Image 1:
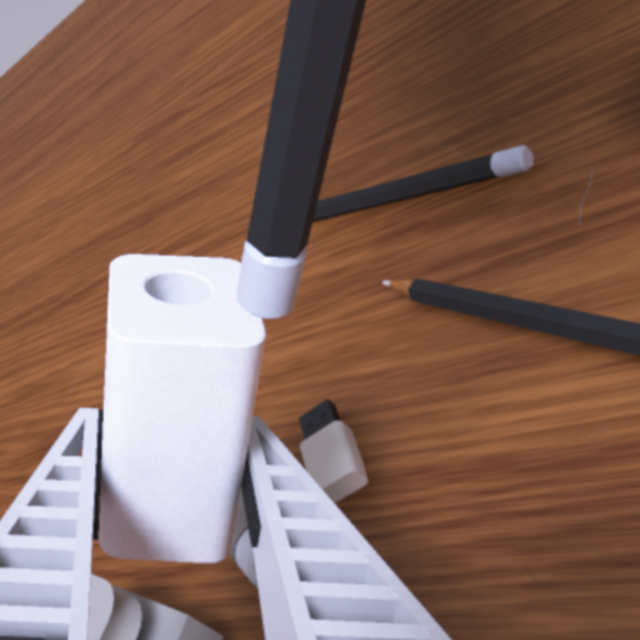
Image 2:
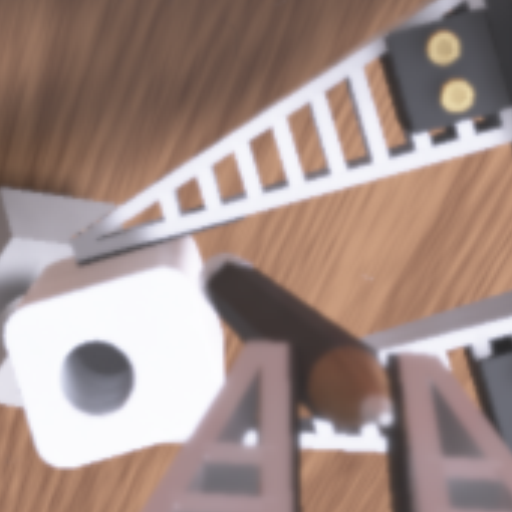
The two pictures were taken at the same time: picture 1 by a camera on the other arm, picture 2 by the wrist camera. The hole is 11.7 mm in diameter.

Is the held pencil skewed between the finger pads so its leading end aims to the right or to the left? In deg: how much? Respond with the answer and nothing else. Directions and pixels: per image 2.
Left, 7 deg
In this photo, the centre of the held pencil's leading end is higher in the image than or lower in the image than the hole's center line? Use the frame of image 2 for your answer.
Higher
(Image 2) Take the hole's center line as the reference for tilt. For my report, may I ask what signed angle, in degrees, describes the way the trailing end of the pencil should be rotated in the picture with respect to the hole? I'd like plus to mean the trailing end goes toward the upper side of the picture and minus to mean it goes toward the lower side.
-3°
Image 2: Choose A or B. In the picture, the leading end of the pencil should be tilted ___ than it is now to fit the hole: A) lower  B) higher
B
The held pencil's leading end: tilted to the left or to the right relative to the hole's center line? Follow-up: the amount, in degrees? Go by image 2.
Left, 7 deg
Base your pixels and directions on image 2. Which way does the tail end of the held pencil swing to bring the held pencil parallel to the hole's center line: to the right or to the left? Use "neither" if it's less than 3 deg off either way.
Left
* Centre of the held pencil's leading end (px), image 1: (263, 304)
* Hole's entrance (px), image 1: (178, 286)
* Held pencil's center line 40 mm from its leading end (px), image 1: (321, 32)
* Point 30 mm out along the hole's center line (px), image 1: (193, 122)
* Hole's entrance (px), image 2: (95, 378)
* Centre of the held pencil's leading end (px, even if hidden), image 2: (225, 281)
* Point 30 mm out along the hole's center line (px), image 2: (79, 424)
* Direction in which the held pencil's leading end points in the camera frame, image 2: [-0.11, -0.01, 0.99]
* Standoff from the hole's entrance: 11 mm
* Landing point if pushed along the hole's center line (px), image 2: (224, 270)
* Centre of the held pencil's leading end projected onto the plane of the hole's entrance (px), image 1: (253, 366)
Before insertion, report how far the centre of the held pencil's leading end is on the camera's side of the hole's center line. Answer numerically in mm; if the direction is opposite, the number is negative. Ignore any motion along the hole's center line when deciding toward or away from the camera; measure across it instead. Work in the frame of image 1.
22
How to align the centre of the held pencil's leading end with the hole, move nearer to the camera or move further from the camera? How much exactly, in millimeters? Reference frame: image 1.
Further, 22 mm
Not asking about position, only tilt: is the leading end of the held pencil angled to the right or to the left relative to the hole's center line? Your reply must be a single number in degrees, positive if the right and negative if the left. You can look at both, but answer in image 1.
-2
